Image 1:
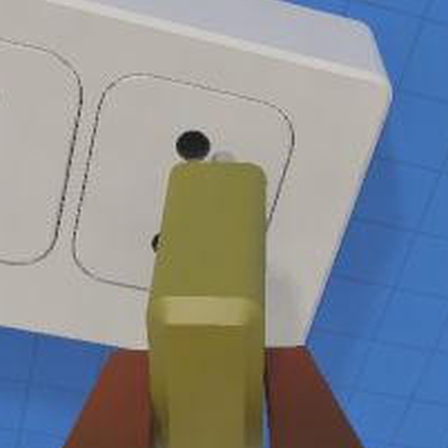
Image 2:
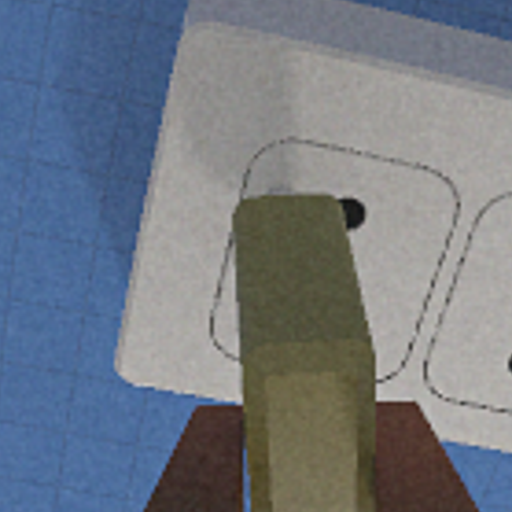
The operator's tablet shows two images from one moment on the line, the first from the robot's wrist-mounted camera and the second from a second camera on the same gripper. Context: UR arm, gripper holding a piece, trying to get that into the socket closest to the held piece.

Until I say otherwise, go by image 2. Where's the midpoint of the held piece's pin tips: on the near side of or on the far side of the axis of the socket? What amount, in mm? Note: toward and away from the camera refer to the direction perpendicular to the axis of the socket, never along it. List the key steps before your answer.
Image 2: tip at (282, 254), socket at (331, 269)
Image 1: tip at (224, 212), socket at (180, 196)
Let g be the gap along the axis, d the offset away from image 2's camera, and s the offset to the right in image 2
s ≈ -7.3 mm
In image 2 it looks -2.6 mm out along the axis: 0.51 g + 0.86 d + 0.03 s = -2.6
In image 1 it looks 2.4 mm out along the axis: 0.49 g - 0.87 d + 0.05 s = 2.4
Solving: g = 0.4 mm, d = -3.0 mm
So: 3.0 mm to the near side
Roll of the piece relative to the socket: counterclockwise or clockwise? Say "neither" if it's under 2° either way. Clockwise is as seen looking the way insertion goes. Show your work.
Across its tip, its midline runs from (267, 255) to (296, 253)
Matched to the socket, that would run from (268, 252) to (295, 256)
So it's rolled about 15° counterclockwise
So: counterclockwise
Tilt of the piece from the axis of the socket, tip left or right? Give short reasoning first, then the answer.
Tip at (282, 254)
50 mm back along its center line: (310, 468)
If it were straight, that would be at (281, 472)
The difference has a component of 28.8 px right
At about 8.68 px/mm, that's 28.8 / 8.68 = 3.3 mm
Its rear end leans asin(3.3 / 50) = 4° that way, so its tip points left
So: left
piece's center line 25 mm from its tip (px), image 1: (217, 297)
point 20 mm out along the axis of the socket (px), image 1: (179, 261)
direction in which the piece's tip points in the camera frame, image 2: [-0.14, -0.60, 0.79]
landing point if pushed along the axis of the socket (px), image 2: (282, 253)
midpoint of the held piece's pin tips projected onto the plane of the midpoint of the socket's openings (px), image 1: (224, 211)
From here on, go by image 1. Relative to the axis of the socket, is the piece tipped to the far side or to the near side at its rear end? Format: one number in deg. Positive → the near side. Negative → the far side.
0
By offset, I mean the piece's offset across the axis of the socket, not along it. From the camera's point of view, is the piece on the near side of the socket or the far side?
The far side.
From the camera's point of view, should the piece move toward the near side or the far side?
Toward the near side.
